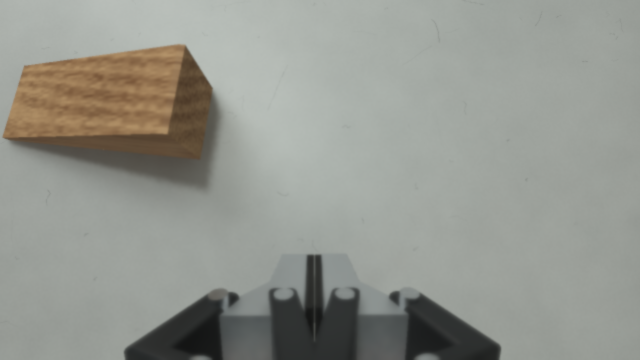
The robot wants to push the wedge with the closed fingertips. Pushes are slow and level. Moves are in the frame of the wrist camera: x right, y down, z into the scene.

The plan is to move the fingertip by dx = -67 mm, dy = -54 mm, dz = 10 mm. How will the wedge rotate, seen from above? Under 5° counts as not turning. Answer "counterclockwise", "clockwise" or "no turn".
counterclockwise
